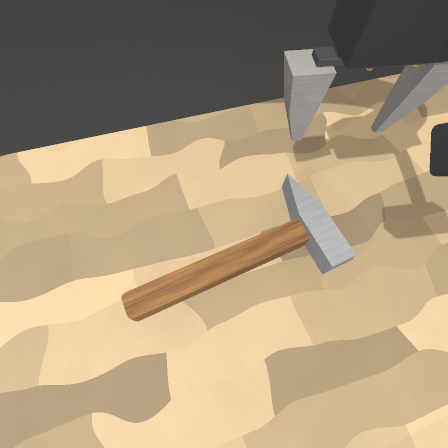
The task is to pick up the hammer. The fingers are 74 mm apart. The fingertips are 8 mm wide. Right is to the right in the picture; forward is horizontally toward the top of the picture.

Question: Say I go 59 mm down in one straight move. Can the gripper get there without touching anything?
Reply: No.
